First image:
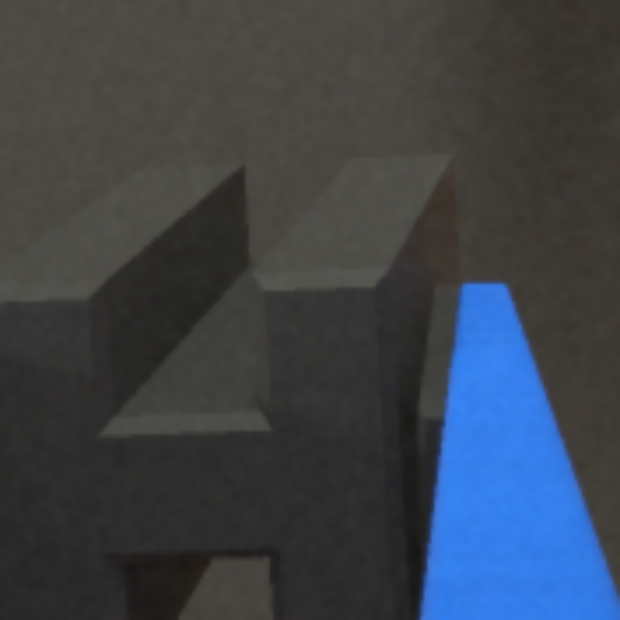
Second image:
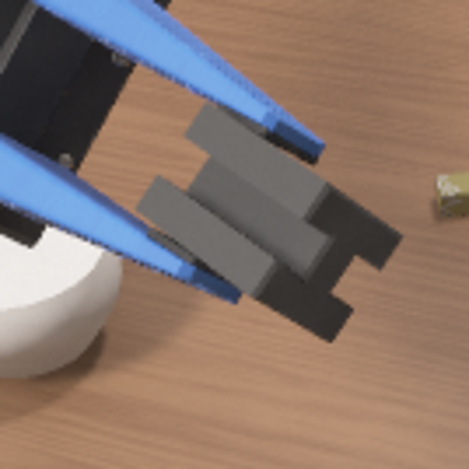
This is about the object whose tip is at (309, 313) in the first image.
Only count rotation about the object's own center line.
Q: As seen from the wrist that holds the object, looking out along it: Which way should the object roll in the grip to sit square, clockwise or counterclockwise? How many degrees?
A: clockwise, 3 deg
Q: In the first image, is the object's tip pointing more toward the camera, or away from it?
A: away
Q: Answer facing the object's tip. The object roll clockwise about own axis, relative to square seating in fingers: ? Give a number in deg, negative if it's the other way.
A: 3
